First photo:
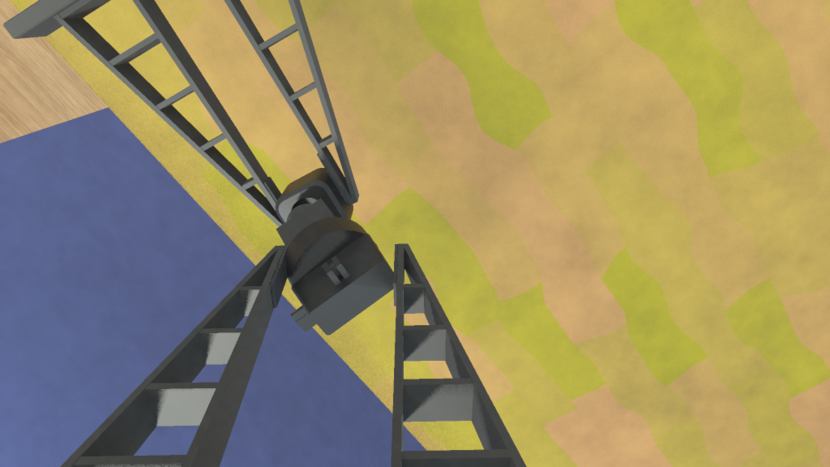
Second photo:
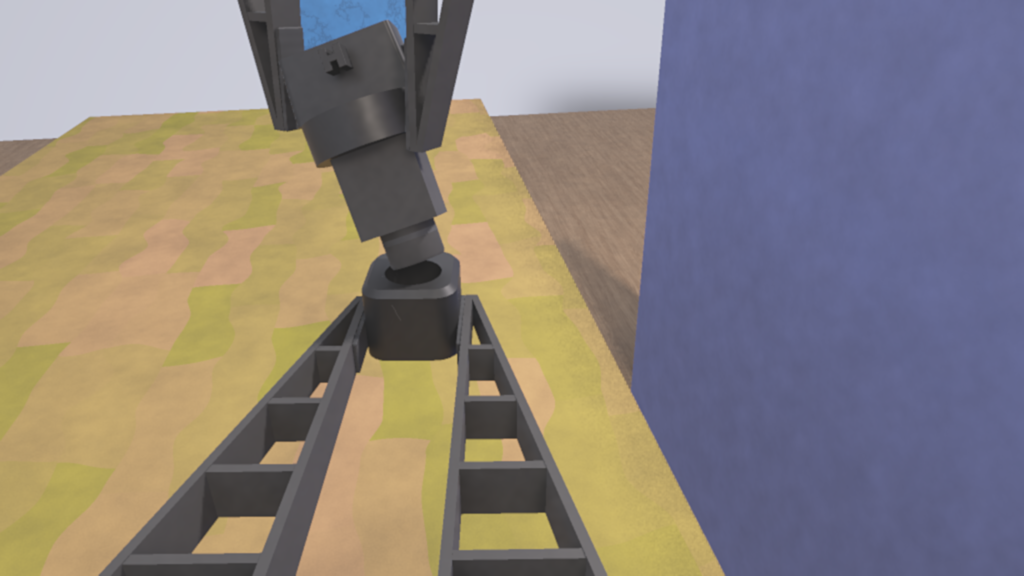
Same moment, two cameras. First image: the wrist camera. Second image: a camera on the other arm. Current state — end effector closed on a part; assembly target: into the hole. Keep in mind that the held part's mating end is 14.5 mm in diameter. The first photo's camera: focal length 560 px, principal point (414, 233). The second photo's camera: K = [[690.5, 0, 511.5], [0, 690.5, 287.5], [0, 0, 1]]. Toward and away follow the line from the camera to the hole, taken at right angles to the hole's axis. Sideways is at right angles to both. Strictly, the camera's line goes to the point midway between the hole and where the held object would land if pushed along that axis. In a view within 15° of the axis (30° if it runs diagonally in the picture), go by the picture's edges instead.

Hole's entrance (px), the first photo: (309, 215)
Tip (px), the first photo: (304, 220)
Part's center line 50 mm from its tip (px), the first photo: (349, 288)
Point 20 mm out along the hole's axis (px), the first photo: (300, 234)
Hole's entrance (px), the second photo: (413, 271)
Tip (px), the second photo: (419, 260)
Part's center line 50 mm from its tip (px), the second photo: (348, 68)
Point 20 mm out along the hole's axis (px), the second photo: (407, 198)
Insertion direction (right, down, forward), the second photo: [0.00, 0.88, 0.47]
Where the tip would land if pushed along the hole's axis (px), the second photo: (419, 271)
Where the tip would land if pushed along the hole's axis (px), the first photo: (305, 217)

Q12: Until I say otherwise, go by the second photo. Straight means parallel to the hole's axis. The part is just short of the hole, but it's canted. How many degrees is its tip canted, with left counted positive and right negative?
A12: -15.9°

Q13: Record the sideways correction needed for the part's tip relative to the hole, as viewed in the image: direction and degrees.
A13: Left, 15.9°

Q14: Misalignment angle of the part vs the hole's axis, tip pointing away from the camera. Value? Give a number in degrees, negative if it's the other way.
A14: -21.6

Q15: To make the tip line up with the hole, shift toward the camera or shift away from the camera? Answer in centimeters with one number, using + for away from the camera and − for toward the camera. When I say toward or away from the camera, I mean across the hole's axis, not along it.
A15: 0.03

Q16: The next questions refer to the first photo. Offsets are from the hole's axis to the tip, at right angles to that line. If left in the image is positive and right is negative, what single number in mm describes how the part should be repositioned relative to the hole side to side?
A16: -1.0 mm

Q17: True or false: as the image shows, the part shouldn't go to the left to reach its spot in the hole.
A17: True

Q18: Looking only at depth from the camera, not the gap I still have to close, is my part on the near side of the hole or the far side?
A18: It's on the far side.
